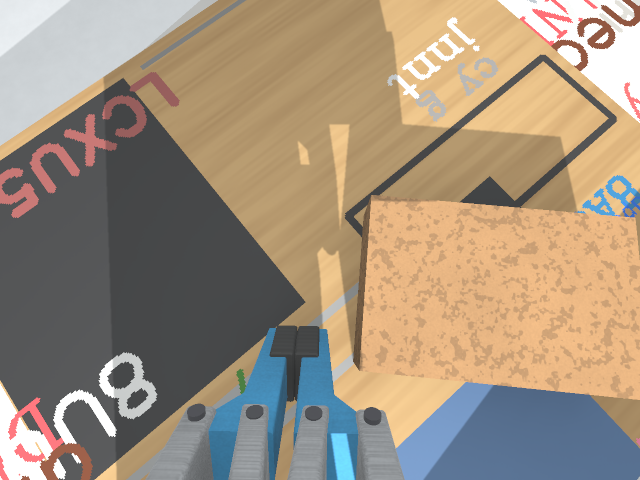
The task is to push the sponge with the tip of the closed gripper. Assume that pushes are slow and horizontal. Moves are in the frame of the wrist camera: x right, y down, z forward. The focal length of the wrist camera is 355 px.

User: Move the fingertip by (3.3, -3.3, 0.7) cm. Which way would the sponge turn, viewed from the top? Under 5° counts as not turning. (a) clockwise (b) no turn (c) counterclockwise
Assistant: a

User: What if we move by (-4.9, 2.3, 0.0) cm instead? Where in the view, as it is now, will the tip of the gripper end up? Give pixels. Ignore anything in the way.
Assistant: (171, 408)
